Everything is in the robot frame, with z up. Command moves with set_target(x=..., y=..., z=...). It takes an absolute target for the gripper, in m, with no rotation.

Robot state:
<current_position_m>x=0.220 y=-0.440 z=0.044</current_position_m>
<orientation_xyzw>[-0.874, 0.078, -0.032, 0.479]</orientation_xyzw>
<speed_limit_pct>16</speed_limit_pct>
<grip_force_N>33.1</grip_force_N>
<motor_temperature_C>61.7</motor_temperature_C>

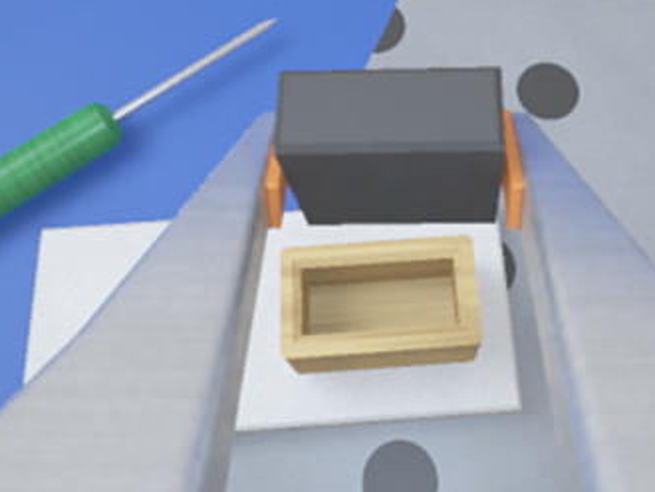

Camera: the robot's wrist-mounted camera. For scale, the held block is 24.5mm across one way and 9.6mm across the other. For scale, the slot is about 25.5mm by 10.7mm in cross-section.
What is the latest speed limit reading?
16%
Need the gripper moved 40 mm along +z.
set_target(x=0.220, y=-0.440, z=0.084)
